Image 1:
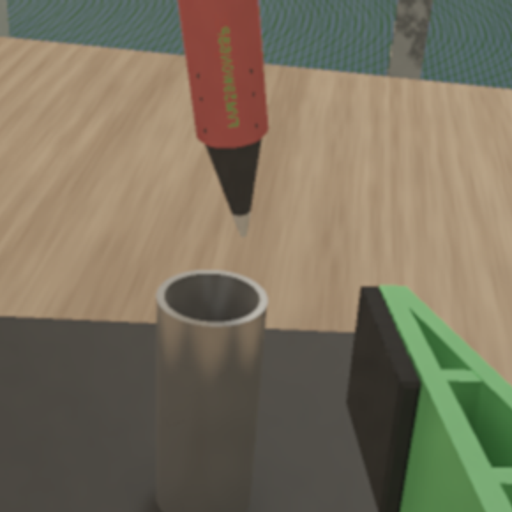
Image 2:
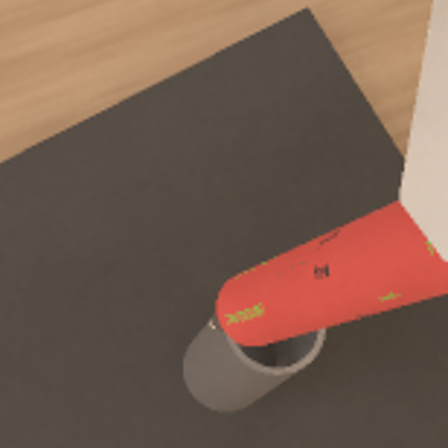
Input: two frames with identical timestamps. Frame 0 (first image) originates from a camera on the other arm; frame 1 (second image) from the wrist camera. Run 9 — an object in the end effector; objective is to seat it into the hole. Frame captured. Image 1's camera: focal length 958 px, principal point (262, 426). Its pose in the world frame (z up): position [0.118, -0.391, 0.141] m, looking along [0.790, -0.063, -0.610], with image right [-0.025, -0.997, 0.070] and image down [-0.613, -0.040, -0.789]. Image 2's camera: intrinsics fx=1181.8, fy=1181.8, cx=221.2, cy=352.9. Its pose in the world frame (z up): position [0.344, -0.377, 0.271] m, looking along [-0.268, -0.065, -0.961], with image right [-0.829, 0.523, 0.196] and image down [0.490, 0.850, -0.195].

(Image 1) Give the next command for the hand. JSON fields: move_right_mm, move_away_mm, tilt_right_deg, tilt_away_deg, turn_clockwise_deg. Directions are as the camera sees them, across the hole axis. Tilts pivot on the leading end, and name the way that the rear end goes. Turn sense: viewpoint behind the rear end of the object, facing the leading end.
{"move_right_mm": -5.2, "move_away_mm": -12.8, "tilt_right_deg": 9, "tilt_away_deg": 4, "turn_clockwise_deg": 0}
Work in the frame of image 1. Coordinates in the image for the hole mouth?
(212, 296)
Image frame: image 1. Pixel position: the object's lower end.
(243, 235)
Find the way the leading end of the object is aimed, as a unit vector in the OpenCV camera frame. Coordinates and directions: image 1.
[0.08, 0.74, 0.67]
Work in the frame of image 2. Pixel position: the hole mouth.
(275, 323)
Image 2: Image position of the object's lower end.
(212, 324)
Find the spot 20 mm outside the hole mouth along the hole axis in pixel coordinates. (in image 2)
(301, 299)
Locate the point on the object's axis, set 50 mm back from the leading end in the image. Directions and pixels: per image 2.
(322, 283)
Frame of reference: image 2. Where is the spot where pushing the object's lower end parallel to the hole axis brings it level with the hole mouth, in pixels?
(206, 331)
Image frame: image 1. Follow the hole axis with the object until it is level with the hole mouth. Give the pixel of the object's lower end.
(241, 265)
